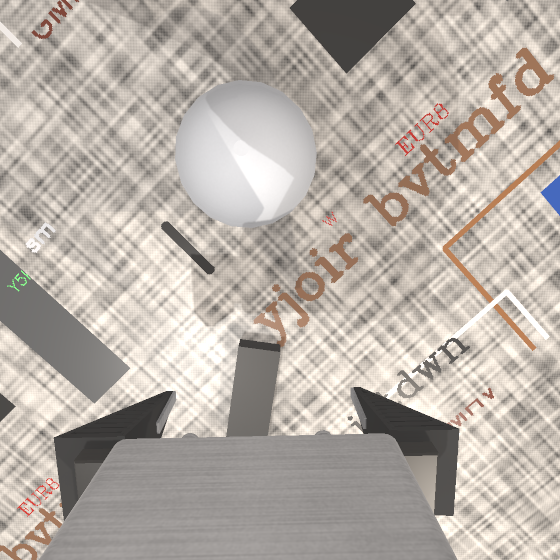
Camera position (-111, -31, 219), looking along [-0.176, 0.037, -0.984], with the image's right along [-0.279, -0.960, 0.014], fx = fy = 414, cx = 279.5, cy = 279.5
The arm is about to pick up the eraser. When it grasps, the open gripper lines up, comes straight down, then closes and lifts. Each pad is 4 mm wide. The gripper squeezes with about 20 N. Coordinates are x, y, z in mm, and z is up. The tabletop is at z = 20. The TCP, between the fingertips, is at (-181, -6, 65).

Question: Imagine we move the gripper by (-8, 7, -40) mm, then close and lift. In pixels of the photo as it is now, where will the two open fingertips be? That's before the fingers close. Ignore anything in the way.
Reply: (185, 376) and (325, 373)

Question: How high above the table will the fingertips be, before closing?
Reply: 5 mm

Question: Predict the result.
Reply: It's held firmly, and lifts cleanly.

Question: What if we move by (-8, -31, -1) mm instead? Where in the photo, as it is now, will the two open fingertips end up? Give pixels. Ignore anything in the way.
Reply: (258, 392) and (431, 389)

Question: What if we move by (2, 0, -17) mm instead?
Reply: (183, 373) and (341, 370)

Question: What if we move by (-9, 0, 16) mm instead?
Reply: (174, 437) and (364, 433)

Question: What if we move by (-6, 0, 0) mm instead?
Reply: (180, 408) and (354, 404)

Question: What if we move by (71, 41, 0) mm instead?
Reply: (6, 252) and (194, 248)

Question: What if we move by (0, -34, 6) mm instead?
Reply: (258, 379) and (440, 375)
